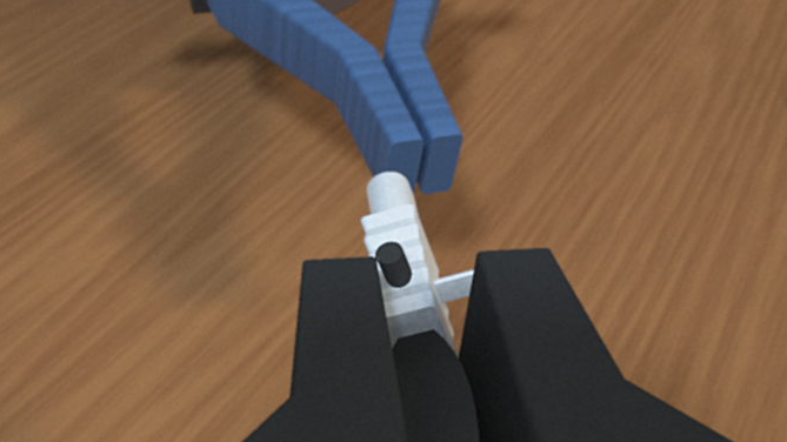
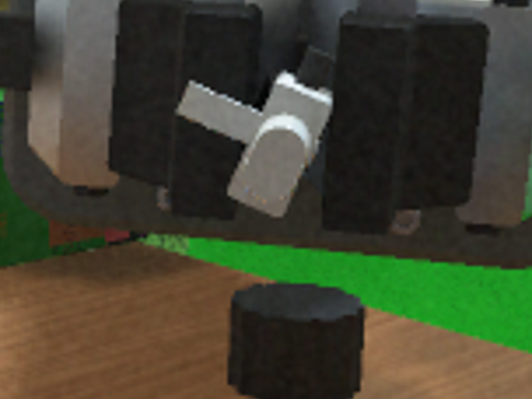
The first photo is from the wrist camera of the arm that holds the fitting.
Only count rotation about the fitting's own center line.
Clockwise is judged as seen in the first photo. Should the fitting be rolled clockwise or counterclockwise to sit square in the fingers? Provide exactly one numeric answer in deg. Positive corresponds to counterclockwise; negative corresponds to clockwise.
-19
